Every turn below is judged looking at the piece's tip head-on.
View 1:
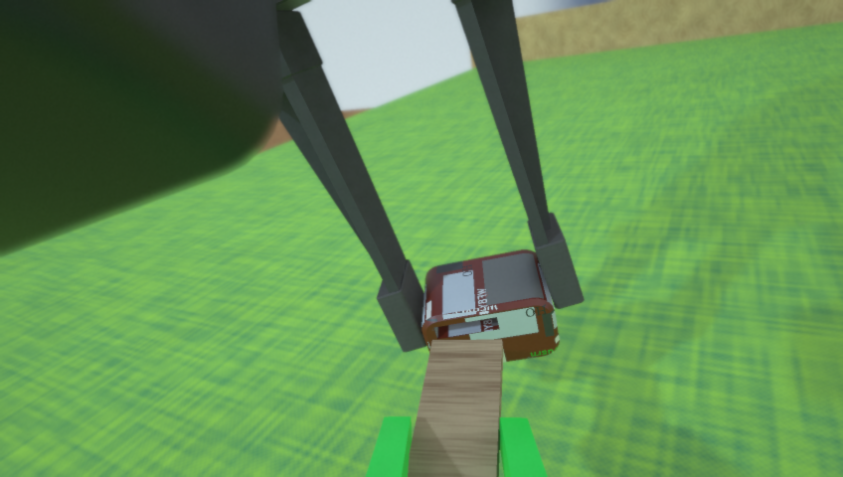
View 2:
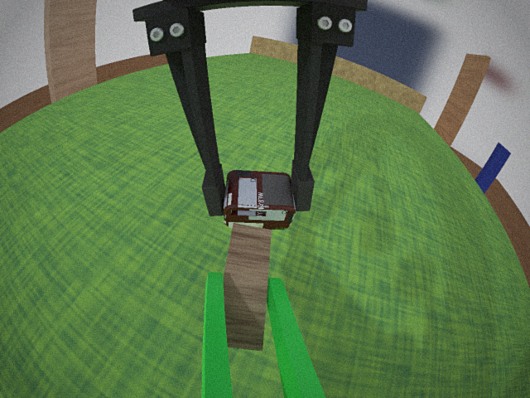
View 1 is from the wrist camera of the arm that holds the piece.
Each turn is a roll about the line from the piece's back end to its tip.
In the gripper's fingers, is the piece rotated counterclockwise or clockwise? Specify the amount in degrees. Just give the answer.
clockwise, 7°
